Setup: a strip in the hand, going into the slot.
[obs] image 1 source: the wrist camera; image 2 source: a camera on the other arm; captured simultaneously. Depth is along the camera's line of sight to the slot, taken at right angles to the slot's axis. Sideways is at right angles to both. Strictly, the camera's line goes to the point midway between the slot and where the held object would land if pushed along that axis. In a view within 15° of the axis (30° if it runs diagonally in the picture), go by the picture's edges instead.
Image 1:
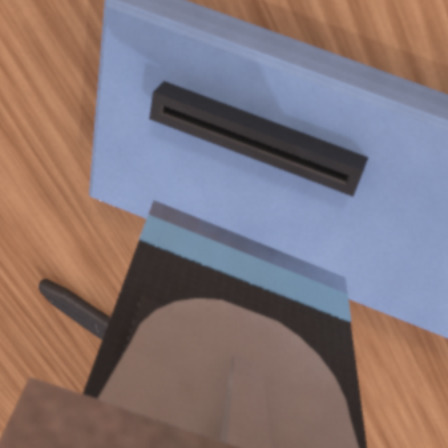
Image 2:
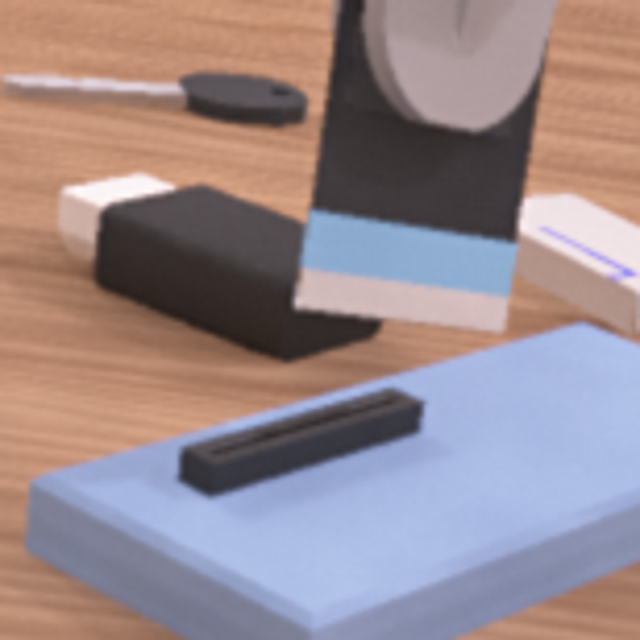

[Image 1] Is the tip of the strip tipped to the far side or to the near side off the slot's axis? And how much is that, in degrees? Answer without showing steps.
Far side, 13 degrees
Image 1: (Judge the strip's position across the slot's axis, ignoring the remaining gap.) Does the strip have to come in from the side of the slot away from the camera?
Yes
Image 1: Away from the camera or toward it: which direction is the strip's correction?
Toward the camera.
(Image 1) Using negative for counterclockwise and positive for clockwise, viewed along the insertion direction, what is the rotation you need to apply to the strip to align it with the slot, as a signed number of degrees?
-10°
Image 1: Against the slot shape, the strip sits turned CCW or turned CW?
CW
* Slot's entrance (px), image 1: x=252, y=144
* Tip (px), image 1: x=251, y=241
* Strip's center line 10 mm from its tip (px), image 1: x=247, y=283
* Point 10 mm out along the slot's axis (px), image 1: x=230, y=179
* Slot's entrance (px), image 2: x=308, y=423
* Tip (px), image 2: x=403, y=320
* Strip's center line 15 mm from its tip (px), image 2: x=424, y=181
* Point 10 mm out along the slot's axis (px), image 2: x=319, y=338
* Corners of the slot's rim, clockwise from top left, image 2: x=206, y=449, x=393, y=395, x=401, y=398, x=215, y=453
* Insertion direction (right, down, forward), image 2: [-0.14, 0.89, 0.43]
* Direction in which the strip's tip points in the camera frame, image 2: [-0.15, 0.98, 0.14]
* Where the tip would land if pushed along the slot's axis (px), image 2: x=386, y=432
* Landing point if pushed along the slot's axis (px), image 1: x=278, y=190
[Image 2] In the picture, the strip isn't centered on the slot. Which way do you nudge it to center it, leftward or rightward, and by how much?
Leftward, 8.7 mm
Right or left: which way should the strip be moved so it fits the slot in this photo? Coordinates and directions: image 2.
left
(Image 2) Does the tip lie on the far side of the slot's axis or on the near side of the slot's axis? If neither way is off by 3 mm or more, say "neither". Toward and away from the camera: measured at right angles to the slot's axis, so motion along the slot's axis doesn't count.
neither
